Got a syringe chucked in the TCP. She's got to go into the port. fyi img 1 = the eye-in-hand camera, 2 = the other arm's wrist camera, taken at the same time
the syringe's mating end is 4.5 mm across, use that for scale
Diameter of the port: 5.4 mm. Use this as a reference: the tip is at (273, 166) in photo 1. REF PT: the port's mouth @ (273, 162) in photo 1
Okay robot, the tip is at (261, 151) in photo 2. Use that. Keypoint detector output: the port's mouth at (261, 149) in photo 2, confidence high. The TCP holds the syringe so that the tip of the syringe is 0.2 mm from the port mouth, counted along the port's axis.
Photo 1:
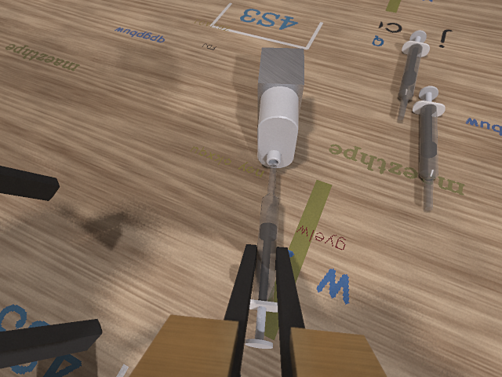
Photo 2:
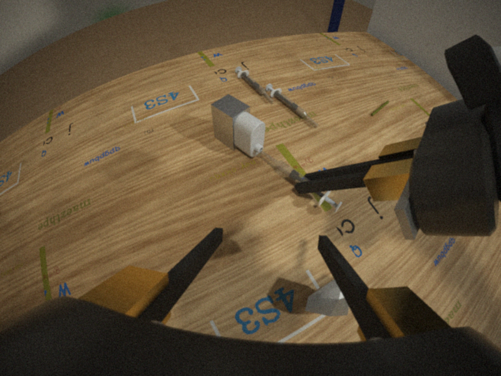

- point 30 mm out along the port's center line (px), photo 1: (270, 209)
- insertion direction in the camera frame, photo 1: [0.11, -0.84, 0.53]
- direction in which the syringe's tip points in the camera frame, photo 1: [0.12, -0.82, 0.56]
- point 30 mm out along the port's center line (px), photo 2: (284, 166)
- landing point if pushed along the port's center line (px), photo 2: (260, 151)
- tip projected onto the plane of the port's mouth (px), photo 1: (273, 165)
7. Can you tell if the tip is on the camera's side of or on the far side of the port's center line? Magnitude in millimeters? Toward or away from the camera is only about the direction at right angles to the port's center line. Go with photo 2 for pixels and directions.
2.7 mm to the far side
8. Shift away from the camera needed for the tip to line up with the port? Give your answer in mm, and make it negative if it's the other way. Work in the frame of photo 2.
-2.7
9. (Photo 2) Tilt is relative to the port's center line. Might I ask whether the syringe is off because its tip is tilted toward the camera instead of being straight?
No
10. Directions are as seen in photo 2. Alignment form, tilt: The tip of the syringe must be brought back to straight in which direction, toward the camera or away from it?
The tip must be brought back 3° toward the camera.
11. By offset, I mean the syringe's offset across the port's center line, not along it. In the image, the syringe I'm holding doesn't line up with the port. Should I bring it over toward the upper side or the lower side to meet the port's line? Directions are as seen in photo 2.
upper
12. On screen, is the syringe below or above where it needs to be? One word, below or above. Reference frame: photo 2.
below
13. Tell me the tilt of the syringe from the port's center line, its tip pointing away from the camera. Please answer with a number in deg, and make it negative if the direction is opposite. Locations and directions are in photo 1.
+2
